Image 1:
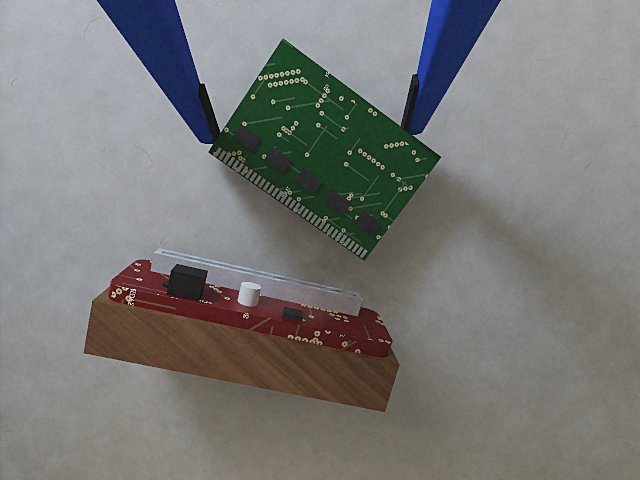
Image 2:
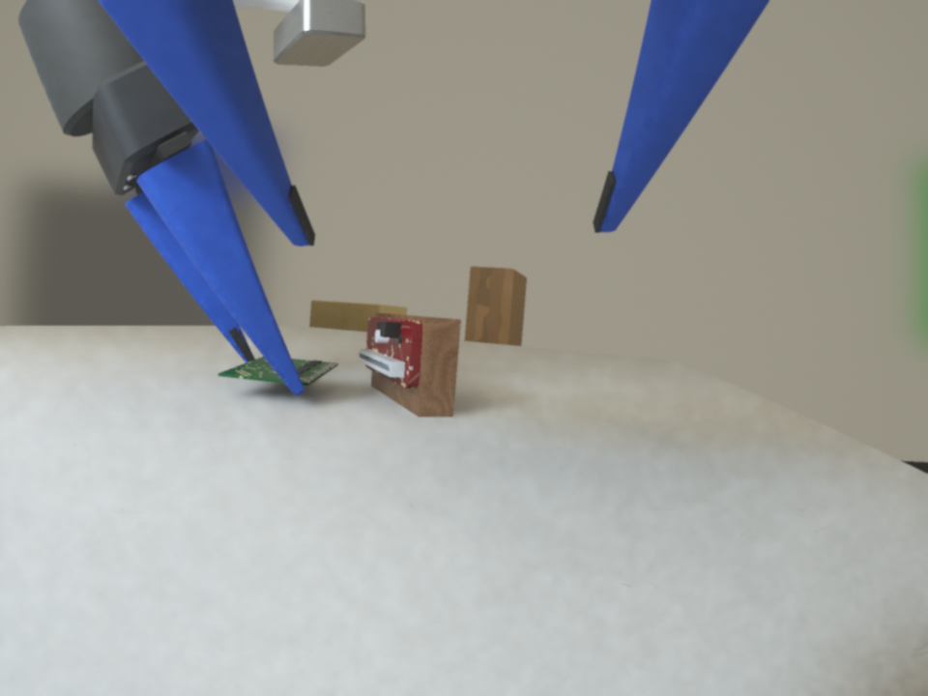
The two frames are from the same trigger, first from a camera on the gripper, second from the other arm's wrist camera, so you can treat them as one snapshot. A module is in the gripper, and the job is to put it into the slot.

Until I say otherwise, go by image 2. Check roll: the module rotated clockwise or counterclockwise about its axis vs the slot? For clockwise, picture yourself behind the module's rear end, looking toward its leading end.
Clockwise
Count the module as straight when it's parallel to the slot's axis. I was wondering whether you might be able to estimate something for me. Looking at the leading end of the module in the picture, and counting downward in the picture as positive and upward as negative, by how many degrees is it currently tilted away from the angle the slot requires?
+3°
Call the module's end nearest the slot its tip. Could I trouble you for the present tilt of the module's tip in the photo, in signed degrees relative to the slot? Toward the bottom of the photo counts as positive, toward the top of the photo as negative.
+3°
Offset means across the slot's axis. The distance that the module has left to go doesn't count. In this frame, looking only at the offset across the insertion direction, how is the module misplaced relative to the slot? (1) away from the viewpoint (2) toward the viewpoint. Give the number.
1
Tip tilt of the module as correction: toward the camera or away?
As correction, the tip should be tilted 21° away from the camera.
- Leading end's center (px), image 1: [288, 207]
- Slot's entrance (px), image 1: [261, 273]
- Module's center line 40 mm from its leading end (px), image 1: [349, 120]
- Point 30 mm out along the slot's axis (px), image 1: [279, 197]
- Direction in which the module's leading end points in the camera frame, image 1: [-0.58, 0.80, 0.14]
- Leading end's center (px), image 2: [325, 373]
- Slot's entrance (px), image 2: [372, 361]
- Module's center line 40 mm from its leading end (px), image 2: [258, 366]
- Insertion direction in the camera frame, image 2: [0.92, 0.05, 0.40]
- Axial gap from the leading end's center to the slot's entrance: 25.7 mm
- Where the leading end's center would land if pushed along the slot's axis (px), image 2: [369, 374]
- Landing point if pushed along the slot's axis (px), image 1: [273, 270]
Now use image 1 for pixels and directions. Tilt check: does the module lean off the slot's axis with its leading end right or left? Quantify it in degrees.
Left, 21 degrees
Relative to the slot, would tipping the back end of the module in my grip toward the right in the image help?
No
